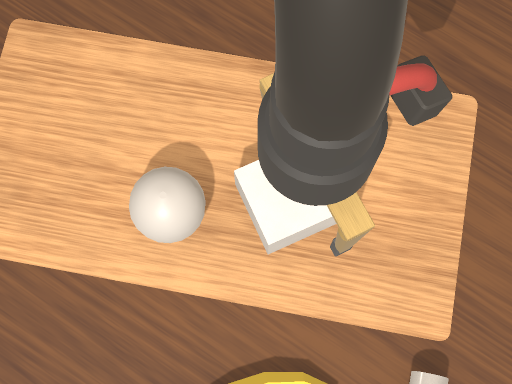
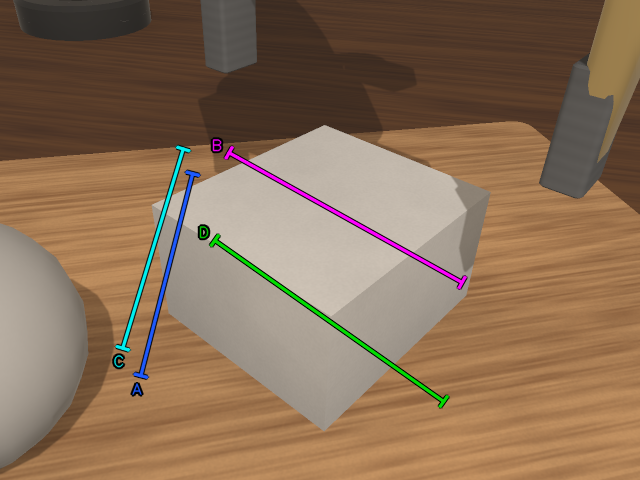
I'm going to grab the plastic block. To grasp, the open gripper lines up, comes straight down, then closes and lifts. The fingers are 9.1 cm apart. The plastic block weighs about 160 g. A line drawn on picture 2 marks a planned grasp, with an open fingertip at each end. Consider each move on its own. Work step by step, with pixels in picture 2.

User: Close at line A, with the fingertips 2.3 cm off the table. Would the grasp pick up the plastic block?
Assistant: Open fingertips: [192, 173] and [140, 375]
Way in: clear.
The fingers overlap it by 1.6 cm from their tips.
They meet a corner or a slope.
That's too steep for friction to hold.
Answer: No.

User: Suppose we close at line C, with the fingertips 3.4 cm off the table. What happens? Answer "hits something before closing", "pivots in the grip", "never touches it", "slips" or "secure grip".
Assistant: Open fingertips: [183, 149] and [122, 348]
Way in: clear.
The fingers overlap it by 0.6 cm from their tips.
They meet a corner or a slope.
That's too steep for friction to hold.
Answer: slips
